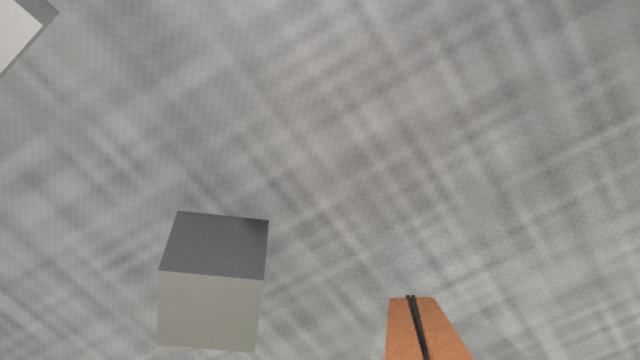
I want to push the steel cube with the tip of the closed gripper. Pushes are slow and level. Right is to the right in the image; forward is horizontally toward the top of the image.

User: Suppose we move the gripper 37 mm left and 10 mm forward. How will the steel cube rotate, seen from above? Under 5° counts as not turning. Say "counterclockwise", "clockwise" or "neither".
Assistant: counterclockwise

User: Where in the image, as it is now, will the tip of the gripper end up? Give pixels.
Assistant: (248, 277)

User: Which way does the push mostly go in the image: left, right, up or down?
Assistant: left

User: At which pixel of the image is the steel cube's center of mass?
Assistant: (215, 280)

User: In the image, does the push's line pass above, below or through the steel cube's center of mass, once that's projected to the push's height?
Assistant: Above it

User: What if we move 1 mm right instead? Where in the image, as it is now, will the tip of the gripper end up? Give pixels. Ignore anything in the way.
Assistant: (412, 308)

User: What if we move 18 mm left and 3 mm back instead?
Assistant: (334, 320)
